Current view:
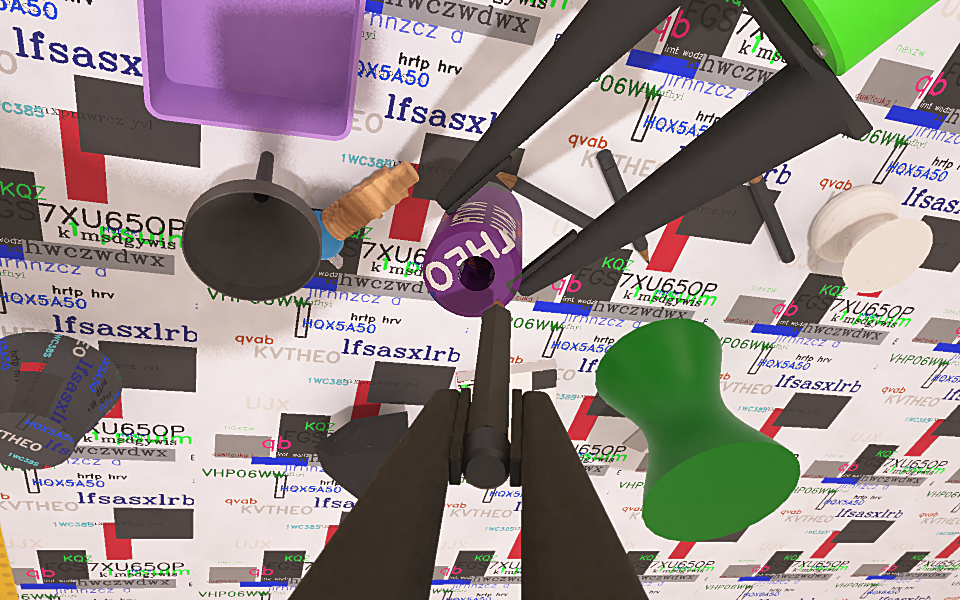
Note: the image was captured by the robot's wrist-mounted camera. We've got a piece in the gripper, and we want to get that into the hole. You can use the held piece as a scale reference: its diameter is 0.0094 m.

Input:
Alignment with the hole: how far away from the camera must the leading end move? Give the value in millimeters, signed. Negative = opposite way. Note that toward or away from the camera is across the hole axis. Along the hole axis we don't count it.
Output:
-4.7
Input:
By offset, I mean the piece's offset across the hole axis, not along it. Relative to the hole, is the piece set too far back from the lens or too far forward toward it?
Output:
Too far back from the lens, 4.7 mm.
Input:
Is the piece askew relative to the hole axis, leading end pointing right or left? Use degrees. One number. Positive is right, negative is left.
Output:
0
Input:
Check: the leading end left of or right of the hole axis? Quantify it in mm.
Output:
Right, 8.2 mm
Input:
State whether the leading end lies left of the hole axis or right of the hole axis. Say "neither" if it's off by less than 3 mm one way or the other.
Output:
Right
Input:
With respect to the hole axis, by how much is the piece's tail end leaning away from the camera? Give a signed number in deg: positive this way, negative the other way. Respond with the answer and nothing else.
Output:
0
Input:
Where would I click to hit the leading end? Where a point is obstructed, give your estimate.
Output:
(498, 300)
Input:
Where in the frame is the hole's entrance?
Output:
(476, 273)
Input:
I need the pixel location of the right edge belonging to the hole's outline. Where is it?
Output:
(494, 276)
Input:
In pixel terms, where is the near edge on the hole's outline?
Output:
(478, 256)
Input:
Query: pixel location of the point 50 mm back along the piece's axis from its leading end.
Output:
(493, 368)
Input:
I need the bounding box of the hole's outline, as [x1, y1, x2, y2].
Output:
[458, 256, 494, 291]
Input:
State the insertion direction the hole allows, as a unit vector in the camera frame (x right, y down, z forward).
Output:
[0.06, -0.33, 0.94]
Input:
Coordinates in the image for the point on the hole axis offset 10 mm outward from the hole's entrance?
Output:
(474, 283)
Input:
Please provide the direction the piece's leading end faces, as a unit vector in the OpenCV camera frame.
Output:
[0.05, -0.34, 0.94]
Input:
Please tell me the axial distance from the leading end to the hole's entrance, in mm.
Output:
9.3 mm
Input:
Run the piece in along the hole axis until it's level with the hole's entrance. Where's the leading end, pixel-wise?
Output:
(499, 291)
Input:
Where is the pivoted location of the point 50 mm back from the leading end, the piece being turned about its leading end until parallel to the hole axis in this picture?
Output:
(491, 367)
